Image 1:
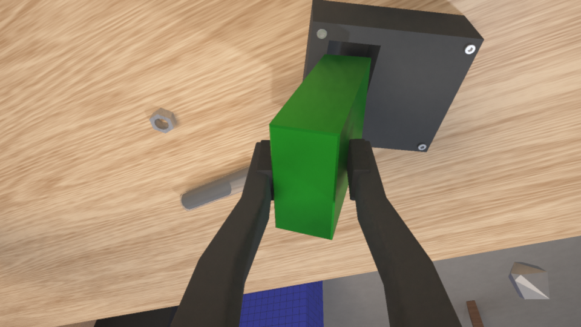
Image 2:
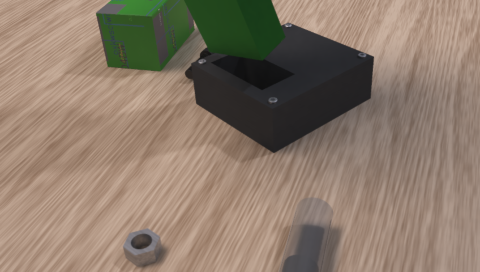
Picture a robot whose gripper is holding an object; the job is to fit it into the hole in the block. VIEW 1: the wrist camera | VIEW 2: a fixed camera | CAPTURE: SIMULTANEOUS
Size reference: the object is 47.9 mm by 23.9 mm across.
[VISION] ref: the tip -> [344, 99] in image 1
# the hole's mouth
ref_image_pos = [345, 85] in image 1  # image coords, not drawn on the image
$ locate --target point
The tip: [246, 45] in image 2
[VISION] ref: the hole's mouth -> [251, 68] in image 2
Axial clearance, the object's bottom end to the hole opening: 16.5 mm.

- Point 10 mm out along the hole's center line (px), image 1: [346, 94]
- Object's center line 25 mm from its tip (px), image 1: [335, 119]
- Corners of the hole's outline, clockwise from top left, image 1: [328, 40], [380, 45], [358, 122], [315, 118]
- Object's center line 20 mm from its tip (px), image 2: [235, 19]
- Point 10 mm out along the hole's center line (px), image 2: [250, 54]
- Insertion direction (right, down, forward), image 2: [0.06, 0.82, 0.57]
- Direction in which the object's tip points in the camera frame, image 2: [0.37, 0.72, 0.59]
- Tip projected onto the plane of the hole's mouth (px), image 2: [248, 68]
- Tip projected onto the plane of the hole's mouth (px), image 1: [342, 83]
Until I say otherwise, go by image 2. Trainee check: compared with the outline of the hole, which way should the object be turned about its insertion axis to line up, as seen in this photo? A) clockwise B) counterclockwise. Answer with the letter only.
A
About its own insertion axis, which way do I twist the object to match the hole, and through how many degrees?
Clockwise, through 8 degrees.
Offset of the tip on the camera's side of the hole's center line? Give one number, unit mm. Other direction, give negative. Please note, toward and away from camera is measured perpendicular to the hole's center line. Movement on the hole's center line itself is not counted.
0
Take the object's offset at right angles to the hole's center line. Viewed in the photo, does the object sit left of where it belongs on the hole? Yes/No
Yes
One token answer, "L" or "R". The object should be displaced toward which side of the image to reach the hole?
R
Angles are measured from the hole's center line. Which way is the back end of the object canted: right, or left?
It's canted left.
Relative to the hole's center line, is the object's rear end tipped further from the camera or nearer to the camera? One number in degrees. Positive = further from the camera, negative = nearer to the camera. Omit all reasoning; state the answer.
-4
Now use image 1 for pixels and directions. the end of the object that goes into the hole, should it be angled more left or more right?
left
